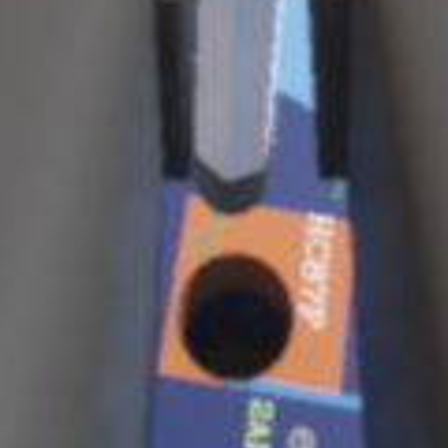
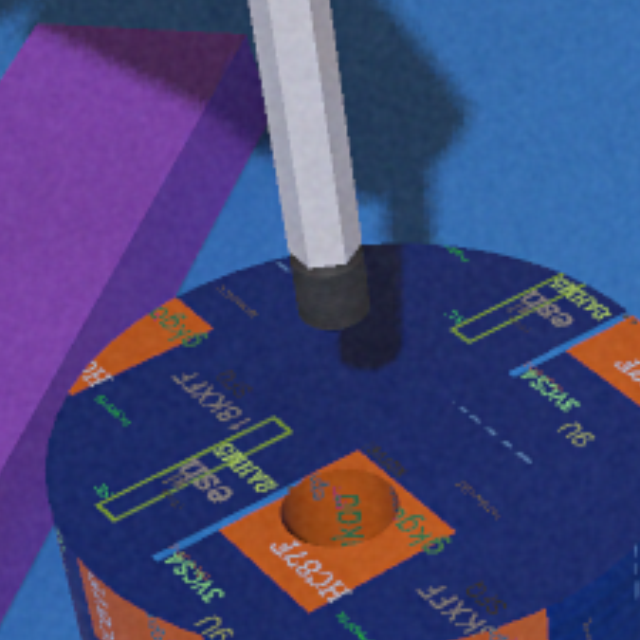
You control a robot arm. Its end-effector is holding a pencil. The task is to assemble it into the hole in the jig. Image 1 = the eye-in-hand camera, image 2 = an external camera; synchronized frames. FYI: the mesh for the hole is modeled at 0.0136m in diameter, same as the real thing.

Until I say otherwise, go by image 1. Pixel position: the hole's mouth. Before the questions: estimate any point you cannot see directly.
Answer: (235, 315)
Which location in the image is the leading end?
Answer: (231, 181)
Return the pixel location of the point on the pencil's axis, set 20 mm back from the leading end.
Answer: (236, 89)
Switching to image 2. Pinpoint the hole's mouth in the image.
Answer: (339, 507)
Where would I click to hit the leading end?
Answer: (335, 314)
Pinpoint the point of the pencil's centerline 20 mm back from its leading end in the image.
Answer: (312, 162)
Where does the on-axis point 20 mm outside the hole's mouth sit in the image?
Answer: (321, 371)
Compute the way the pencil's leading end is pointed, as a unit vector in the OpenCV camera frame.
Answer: [-0.02, 0.72, 0.69]
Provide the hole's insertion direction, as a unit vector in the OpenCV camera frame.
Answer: [-0.02, 0.75, 0.66]
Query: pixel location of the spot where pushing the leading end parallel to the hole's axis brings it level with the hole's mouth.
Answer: (361, 521)
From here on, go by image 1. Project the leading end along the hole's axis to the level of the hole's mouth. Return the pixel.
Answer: (235, 281)
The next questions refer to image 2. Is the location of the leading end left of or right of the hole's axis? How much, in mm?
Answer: 2.2 mm right
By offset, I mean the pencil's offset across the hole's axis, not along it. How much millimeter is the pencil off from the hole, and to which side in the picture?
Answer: 2.2 mm to the right
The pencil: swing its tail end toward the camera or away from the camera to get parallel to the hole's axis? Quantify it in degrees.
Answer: 2° away
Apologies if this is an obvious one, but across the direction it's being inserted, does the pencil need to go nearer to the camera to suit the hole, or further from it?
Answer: further
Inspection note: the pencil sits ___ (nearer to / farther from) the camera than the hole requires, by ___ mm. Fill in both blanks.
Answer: Nearer to, 2.8 mm
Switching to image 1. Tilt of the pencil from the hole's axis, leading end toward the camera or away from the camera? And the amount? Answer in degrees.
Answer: 1° toward
